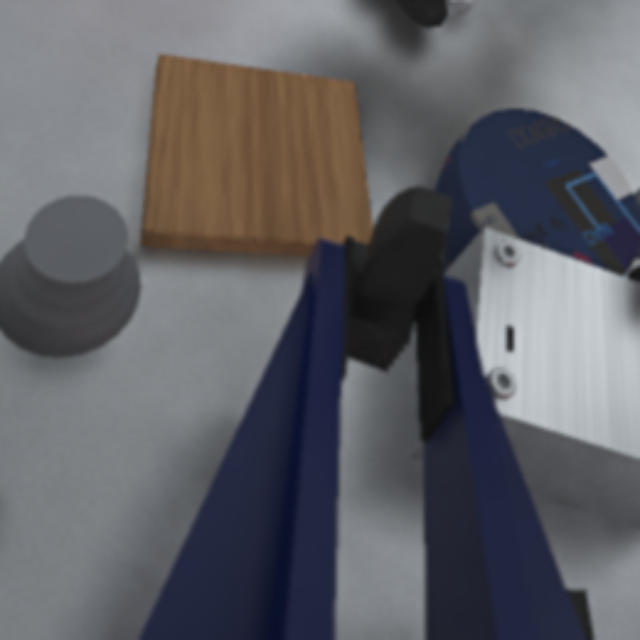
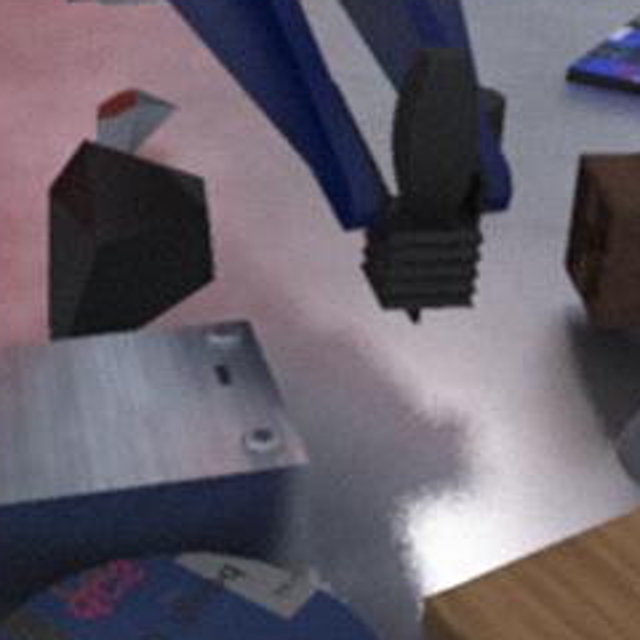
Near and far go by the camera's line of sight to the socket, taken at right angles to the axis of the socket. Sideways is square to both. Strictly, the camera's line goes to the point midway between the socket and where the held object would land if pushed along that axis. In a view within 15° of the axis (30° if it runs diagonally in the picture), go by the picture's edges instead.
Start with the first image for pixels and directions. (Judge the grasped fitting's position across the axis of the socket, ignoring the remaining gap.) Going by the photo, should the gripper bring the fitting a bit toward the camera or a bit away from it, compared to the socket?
A bit away from the camera, 26.9 mm.

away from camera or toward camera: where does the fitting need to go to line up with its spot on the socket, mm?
away from camera, 26.9 mm

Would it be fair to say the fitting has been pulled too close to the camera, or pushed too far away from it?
pulled

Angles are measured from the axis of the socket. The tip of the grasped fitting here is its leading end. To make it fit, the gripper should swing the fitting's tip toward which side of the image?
Left

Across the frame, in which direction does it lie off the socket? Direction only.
left

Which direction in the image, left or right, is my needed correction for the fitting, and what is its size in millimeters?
Right, 22.9 mm

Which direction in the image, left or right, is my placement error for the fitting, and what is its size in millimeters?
Left, 22.9 mm
